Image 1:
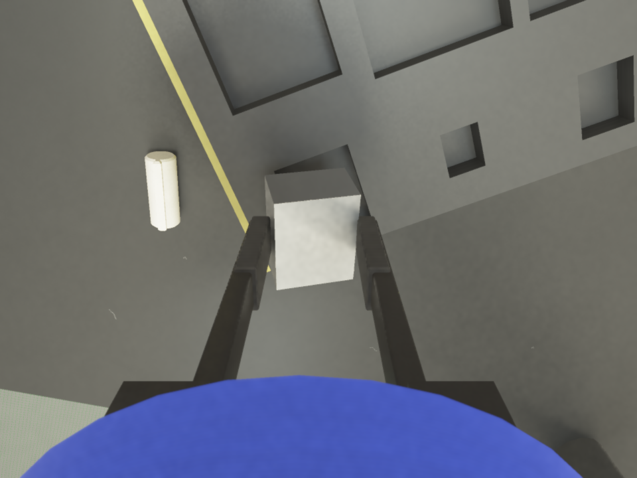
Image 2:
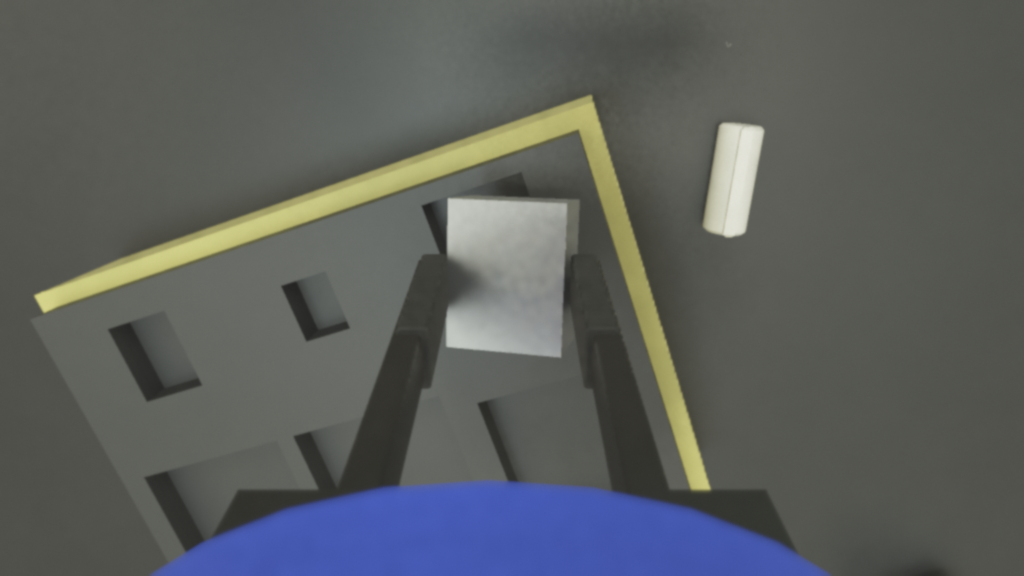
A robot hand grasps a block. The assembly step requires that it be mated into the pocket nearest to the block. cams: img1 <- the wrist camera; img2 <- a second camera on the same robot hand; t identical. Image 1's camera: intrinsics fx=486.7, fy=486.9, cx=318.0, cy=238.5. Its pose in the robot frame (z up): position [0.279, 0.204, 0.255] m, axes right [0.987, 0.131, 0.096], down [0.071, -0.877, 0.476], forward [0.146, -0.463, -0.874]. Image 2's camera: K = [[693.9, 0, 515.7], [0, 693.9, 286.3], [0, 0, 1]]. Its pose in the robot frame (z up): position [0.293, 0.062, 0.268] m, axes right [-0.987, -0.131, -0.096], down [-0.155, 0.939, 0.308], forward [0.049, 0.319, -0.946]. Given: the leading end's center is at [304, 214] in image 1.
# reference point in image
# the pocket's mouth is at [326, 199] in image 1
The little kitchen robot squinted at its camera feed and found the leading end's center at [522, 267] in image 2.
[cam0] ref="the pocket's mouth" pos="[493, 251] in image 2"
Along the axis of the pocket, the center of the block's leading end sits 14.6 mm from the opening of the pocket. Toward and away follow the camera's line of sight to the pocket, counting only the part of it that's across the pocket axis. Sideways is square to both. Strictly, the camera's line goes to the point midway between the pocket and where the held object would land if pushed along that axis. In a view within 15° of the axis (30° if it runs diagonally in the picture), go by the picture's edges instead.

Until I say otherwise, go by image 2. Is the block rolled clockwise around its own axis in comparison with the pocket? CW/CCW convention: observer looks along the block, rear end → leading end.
yes

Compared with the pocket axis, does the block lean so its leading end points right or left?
right

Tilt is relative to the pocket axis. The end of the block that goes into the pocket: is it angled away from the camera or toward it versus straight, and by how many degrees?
Away from the camera, 4.6°
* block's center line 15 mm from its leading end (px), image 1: [313, 235]
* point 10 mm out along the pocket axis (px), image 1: [328, 209]
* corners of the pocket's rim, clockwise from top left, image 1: [273, 171], [347, 144], [374, 226], [306, 250]
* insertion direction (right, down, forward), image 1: [-0.10, -0.48, 0.87]
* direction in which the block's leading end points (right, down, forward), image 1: [-0.24, -0.58, 0.78]
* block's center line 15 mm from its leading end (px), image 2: [509, 274]
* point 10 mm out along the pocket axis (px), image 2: [489, 260]
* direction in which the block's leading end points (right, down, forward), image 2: [0.24, -0.16, 0.96]
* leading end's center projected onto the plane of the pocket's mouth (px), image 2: [526, 253]
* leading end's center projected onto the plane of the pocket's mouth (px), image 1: [302, 200]
